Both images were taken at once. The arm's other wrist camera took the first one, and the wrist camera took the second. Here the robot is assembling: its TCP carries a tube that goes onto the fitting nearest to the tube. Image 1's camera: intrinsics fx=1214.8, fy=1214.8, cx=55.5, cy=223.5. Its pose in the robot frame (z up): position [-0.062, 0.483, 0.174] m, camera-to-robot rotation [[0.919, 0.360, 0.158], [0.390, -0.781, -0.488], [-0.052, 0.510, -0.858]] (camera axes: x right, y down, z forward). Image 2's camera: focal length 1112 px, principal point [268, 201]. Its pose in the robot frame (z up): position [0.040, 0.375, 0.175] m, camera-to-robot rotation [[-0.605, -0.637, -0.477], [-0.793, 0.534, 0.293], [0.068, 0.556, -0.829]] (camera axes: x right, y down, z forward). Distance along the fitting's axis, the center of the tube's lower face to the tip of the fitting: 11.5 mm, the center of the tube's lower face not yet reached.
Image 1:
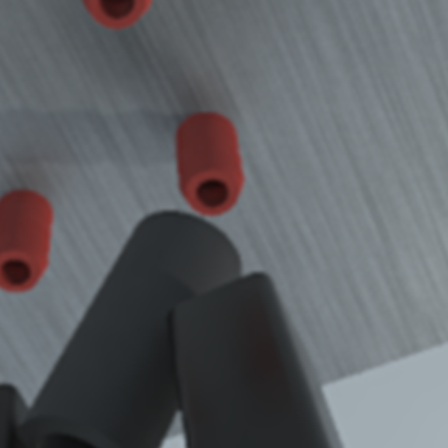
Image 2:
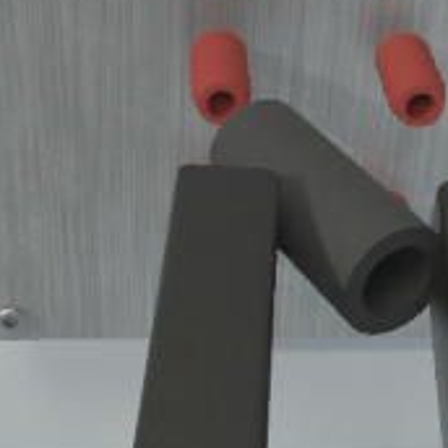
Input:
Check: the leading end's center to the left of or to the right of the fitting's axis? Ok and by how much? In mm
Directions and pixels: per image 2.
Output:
4.0 mm right
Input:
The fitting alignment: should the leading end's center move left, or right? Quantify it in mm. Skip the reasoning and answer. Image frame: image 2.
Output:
4.0 mm left
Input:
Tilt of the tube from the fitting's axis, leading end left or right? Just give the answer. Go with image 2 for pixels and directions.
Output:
left
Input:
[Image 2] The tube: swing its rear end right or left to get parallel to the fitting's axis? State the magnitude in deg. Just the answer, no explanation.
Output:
24.8° left
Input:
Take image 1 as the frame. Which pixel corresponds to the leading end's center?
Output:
[186, 254]
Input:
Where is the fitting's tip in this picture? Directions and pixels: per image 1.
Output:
[212, 193]
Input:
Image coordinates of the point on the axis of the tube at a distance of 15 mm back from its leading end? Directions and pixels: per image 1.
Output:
[140, 342]
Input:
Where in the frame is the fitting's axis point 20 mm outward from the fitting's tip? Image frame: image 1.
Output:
[222, 280]
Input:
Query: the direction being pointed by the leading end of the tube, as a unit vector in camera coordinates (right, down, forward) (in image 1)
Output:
[0.41, -0.63, 0.66]
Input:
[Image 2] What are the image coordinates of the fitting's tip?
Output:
[222, 104]
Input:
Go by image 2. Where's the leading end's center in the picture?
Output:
[255, 146]
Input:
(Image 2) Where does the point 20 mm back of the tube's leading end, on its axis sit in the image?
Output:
[335, 223]
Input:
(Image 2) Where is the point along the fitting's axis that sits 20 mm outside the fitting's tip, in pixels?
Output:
[227, 182]
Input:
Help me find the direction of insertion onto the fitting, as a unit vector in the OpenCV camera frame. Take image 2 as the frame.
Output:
[-0.07, -0.56, 0.83]
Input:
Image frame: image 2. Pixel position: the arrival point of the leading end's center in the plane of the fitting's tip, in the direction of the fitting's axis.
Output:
[251, 104]
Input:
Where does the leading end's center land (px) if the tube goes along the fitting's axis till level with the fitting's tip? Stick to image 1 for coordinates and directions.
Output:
[183, 206]
